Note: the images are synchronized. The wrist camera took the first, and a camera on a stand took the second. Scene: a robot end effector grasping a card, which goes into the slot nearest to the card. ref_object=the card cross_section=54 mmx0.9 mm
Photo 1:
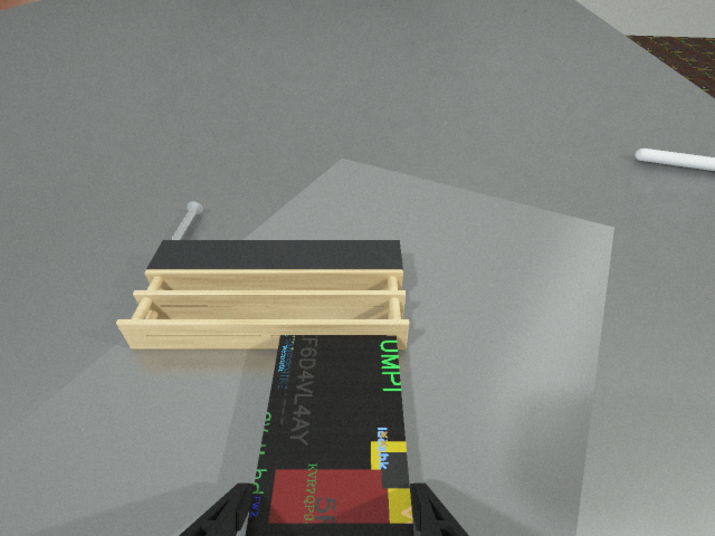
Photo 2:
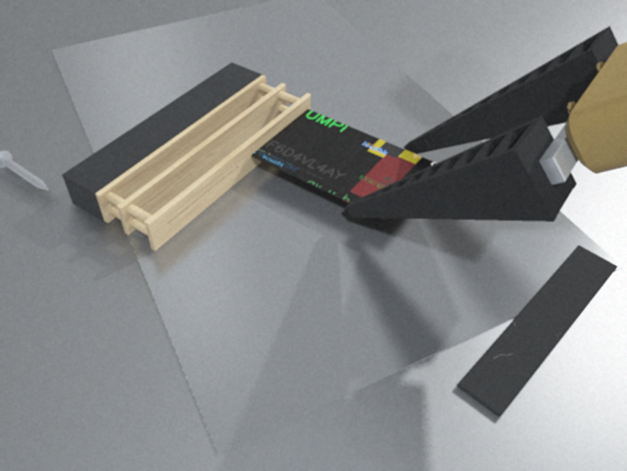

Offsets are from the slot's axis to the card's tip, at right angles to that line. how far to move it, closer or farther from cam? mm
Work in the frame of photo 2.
closer, 2 mm
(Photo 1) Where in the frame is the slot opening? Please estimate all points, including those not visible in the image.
[328, 336]
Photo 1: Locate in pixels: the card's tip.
[338, 335]
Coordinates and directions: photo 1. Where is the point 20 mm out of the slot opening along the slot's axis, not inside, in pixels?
[326, 372]
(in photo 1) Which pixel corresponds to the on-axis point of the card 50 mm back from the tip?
[333, 441]
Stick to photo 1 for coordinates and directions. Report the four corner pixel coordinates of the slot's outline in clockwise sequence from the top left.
[273, 335], [384, 335], [383, 336], [273, 336]
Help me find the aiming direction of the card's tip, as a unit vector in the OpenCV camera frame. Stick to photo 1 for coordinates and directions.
[0.00, -0.67, 0.74]
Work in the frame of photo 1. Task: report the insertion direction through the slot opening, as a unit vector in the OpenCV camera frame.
[0.00, -0.66, 0.75]
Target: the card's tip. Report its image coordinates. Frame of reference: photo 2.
[280, 131]
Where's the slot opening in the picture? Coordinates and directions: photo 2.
[273, 137]
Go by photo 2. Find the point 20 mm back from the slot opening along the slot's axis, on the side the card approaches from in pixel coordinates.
[301, 149]
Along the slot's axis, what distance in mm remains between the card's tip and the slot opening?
1 mm
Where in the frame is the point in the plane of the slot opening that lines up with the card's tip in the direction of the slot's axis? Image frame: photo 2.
[278, 130]
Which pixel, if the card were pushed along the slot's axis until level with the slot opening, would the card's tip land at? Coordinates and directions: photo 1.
[338, 333]
